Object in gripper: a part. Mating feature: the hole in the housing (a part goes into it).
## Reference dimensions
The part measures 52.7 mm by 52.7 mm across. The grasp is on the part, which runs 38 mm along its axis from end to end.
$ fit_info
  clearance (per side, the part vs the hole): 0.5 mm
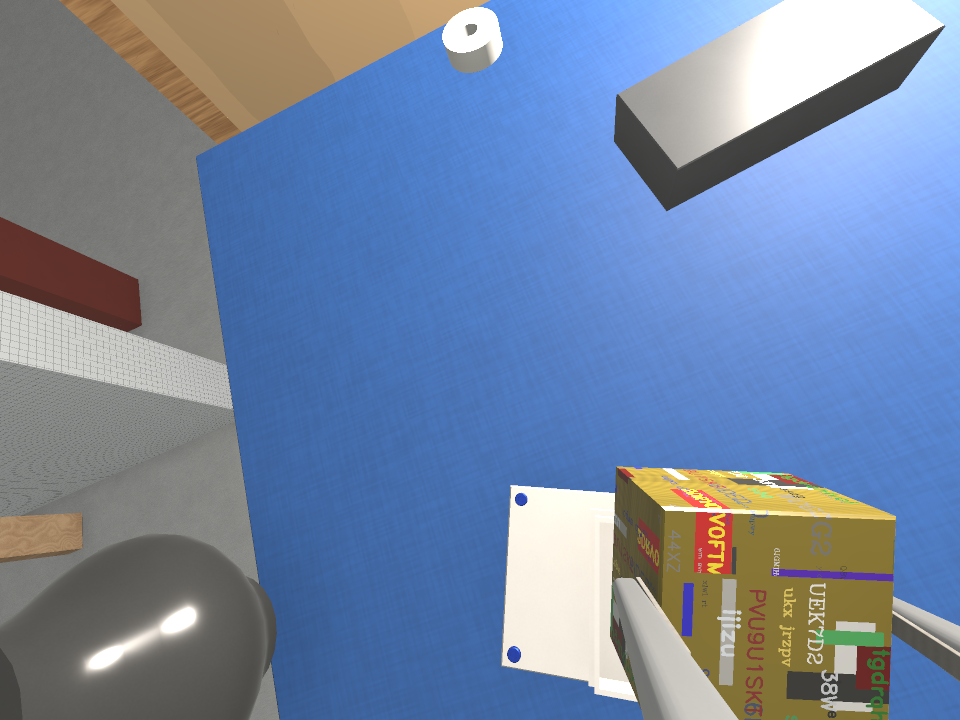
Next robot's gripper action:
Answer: Tilt the part's back end 12° to the left and 17° toward the top of the picture, pivoting on its leading end. Shift the part 4.0 mm to the left and 21.4 mm toward the bottom of the picture. Then push it straight in.
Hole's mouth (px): (680, 612)
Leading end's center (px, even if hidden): (697, 554)
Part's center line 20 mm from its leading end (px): (732, 587)
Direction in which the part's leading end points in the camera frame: [0.02, 0.00, 1.00]
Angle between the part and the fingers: 0°
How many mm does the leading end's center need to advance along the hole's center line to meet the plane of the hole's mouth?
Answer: Can't tell exactly from nearly end-on: about 12 to 32 mm. A look from the side would help.
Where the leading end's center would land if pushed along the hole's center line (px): (685, 545)
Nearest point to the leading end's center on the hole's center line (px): (692, 631)
